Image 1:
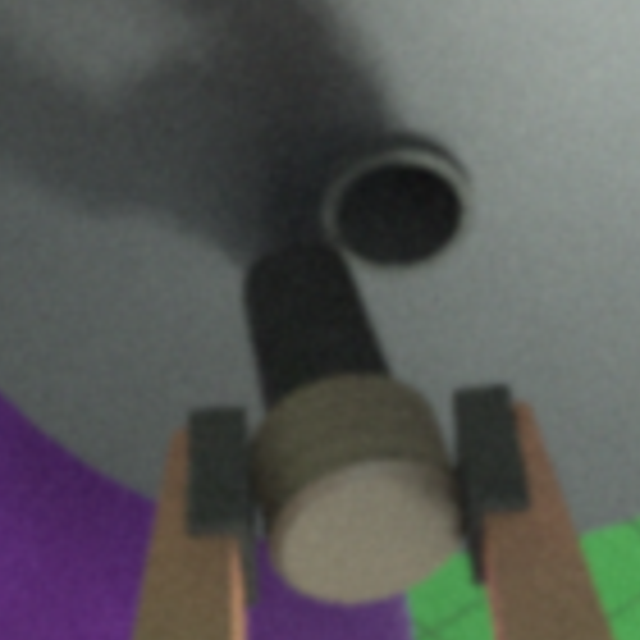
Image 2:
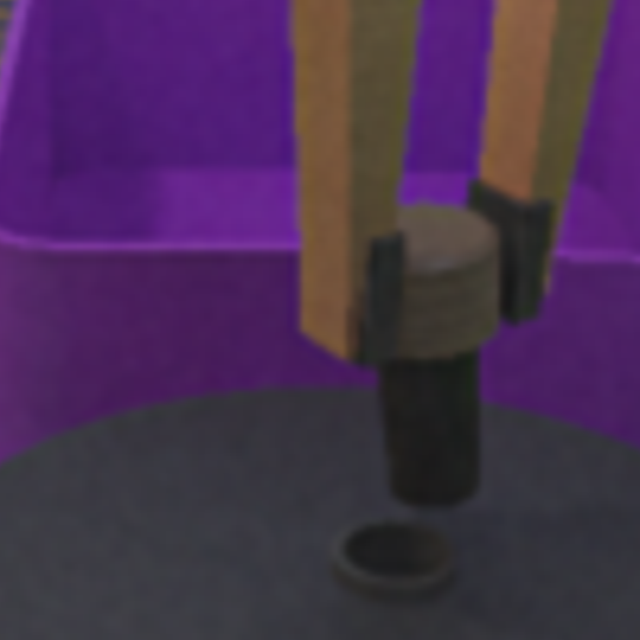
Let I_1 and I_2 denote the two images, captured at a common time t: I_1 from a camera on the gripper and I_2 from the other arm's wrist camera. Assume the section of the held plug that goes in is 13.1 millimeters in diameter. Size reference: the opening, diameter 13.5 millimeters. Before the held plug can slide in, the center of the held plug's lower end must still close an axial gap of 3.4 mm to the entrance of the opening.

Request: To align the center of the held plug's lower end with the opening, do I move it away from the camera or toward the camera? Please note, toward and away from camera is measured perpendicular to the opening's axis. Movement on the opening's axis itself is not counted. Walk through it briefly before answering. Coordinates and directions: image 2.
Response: Image 2: tip at (434, 484), opening at (395, 550)
Image 1: tip at (297, 286), opening at (398, 216)
Let g be the gap along the axis, d the offset away from image 2's camera, and s the offset to the right in image 2
s ≈ 4.2 mm
In image 2 it looks 9.0 mm out along the axis: 0.85 g + 0.53 d - 0.01 s = 9.0
In image 1 it looks -11.7 mm across the axis (right is positive): -0.78 d - 0.63 s = -11.7
Solving: g = 3.4 mm, d = 11.6 mm
=> toward
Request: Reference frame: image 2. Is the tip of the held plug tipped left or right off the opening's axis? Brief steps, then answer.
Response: Tip at (434, 484)
30 mm back along its center line: (423, 277)
If it were straight, that would be at (452, 273)
The difference has a component of 28.6 px left
At about 8.32 px/mm, that's 28.6 / 8.32 = 3.4 mm
Its tail end leans asin(3.4 / 30) = 7° that way, so its tip points right
=> right
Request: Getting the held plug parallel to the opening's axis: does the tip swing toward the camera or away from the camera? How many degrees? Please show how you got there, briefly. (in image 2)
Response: If it were straight, the held plug would be seen about 60° from end-on
It's seen about 57° from end-on
Its tail end leans 60 - 57 = 3° toward the camera, so its tip points away from the camera
=> toward, 3°
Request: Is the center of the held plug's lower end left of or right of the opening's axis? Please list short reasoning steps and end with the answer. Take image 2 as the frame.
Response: Tip at (434, 484), opening at (395, 550)
Gap along the axis ≈ 3.4 mm
Pushed straight in, it lands at (432, 507)
Its miss has a component of 32.8 px right
Scale that way ≈ 7.85 px/mm
Offset = 32.8 / 7.85 = 4.2 mm
=> right
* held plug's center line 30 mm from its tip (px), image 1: (357, 492)
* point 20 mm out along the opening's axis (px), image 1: (421, 338)
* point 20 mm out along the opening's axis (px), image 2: (406, 410)
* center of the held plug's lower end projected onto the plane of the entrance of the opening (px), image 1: (295, 266)
